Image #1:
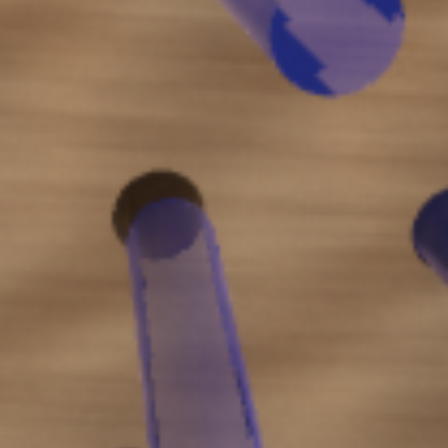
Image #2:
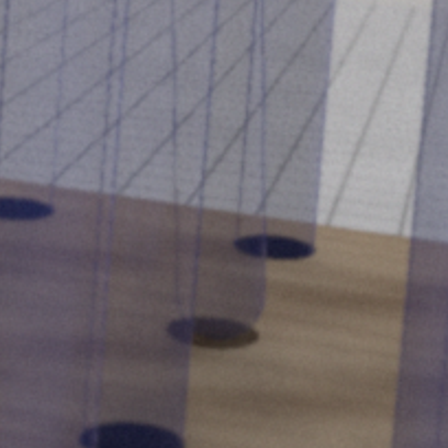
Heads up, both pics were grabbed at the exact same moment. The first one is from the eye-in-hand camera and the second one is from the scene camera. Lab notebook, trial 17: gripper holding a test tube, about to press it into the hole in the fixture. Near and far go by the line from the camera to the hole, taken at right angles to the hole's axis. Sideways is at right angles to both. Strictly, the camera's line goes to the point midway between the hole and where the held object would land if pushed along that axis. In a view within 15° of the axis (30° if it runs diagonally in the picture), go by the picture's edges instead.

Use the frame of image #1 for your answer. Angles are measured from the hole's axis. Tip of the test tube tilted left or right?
Right
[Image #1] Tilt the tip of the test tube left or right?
Left
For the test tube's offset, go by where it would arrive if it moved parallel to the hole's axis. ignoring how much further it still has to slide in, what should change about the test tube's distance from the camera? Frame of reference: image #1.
make it closer
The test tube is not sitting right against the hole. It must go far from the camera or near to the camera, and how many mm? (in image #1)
Near to the camera, by 1.5 mm.
